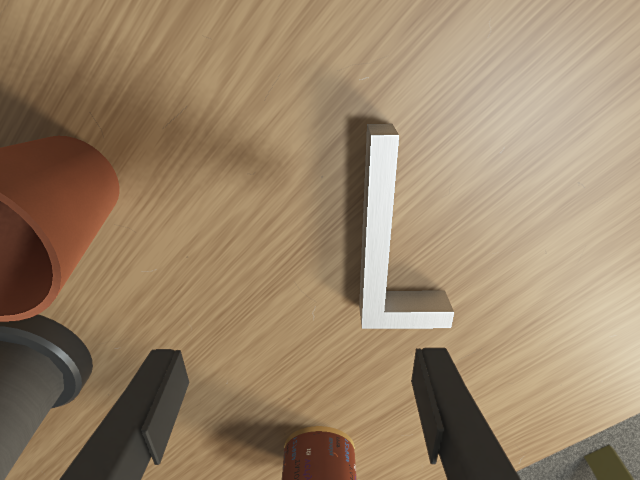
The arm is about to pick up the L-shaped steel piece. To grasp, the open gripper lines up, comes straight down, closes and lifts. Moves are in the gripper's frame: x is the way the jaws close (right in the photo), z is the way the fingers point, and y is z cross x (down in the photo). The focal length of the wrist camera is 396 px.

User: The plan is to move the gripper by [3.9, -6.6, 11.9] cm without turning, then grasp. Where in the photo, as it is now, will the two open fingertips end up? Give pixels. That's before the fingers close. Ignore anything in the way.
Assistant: [306, 97] and [458, 94]

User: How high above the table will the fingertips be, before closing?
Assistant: 1.0 cm

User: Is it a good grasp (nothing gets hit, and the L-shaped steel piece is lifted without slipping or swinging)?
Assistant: No

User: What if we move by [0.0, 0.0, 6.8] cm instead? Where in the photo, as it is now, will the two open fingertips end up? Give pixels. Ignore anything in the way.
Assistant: [227, 258] and [386, 256]

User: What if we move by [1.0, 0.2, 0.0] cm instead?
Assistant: [215, 369] and [441, 368]

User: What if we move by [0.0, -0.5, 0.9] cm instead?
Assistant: [190, 337] and [409, 336]

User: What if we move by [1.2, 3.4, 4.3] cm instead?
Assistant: [251, 345] and [414, 344]
